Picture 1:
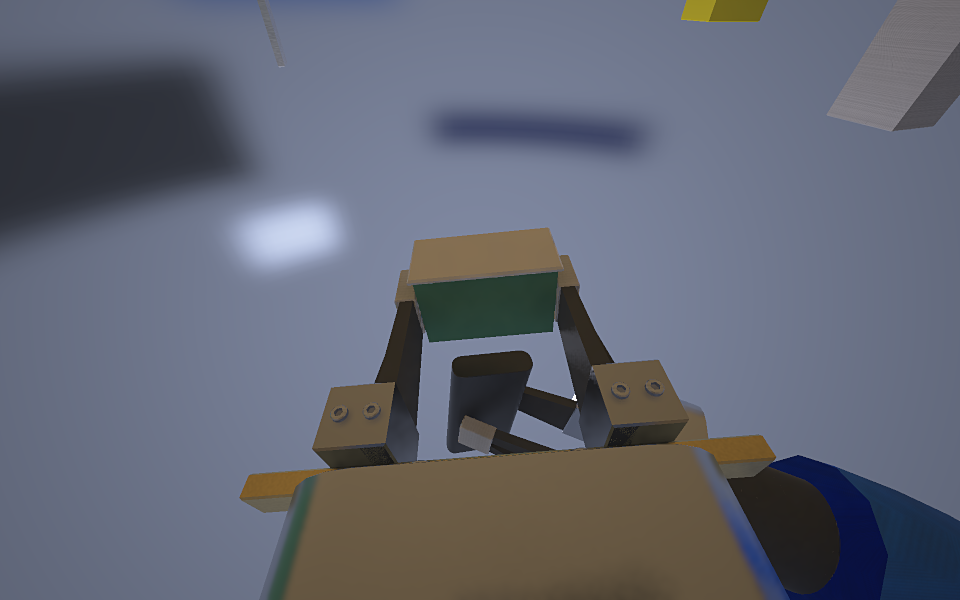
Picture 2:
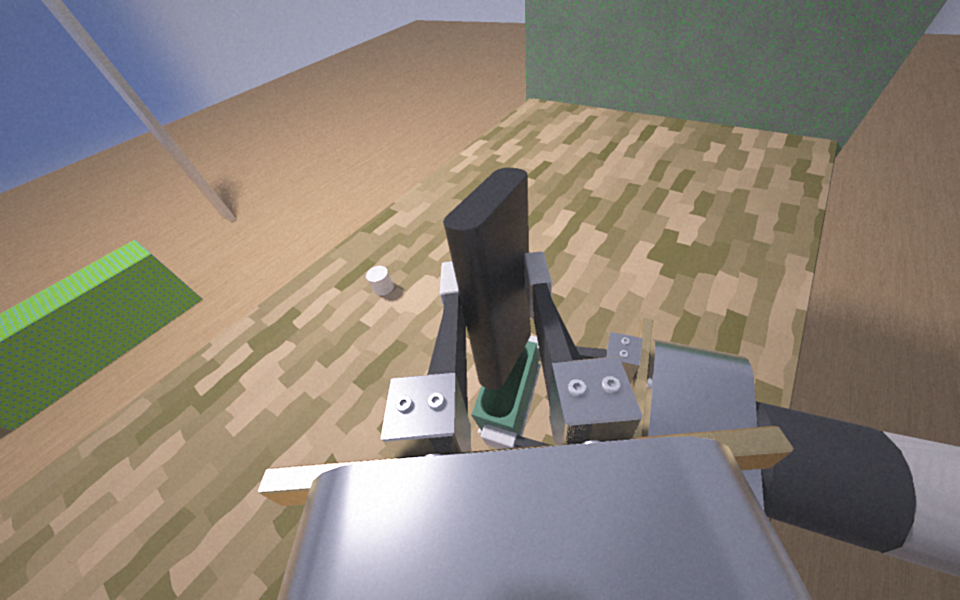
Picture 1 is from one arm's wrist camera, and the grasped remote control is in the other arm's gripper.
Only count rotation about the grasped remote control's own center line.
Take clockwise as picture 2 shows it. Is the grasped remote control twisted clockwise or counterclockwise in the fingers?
Clockwise
